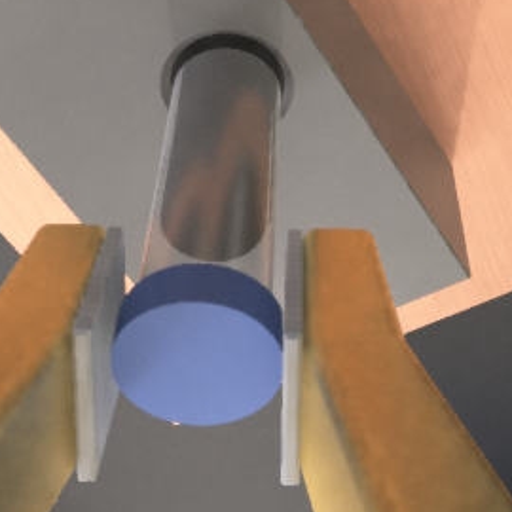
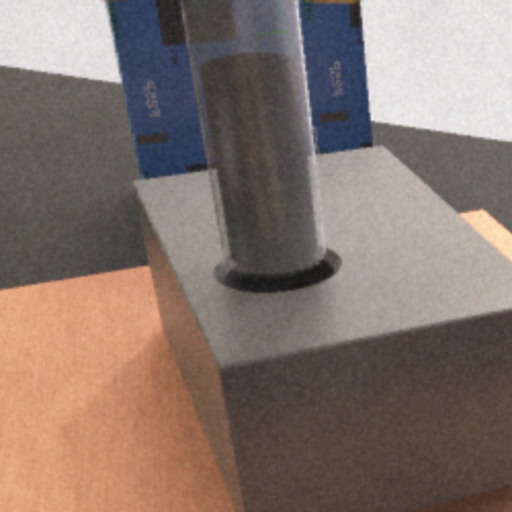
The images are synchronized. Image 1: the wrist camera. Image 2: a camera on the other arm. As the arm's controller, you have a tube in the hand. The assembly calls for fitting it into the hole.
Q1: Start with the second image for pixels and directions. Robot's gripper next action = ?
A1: It's lined up and straight, so slide it straight in.
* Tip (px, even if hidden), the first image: [227, 90]
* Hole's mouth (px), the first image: [227, 87]
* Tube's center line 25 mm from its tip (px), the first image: [216, 192]
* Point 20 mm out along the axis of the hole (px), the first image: [218, 165]
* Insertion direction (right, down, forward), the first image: [0.00, -0.51, 0.86]
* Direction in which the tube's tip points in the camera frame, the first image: [0.01, -0.51, 0.86]
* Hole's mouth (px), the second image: [278, 266]
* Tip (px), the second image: [275, 260]
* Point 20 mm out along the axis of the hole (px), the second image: [261, 145]
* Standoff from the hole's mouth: 1 mm
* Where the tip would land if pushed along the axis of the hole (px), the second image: [276, 267]
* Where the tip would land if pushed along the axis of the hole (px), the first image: [227, 85]
